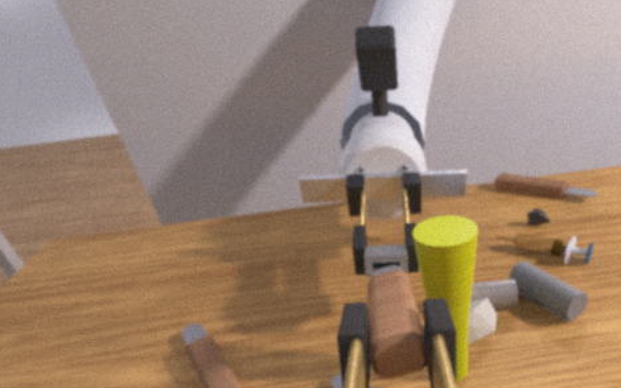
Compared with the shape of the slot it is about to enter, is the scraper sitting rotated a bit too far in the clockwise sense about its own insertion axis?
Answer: No
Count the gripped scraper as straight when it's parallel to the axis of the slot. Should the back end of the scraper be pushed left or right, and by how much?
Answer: Left, 2°
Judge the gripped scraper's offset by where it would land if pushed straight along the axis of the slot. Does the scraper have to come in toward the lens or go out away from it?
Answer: out
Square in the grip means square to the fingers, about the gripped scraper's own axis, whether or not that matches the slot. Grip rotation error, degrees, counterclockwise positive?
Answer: +13°
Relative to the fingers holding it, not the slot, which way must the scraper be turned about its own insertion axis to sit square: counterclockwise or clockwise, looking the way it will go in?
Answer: Clockwise
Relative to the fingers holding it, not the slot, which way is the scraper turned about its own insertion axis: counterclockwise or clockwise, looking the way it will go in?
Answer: Counterclockwise
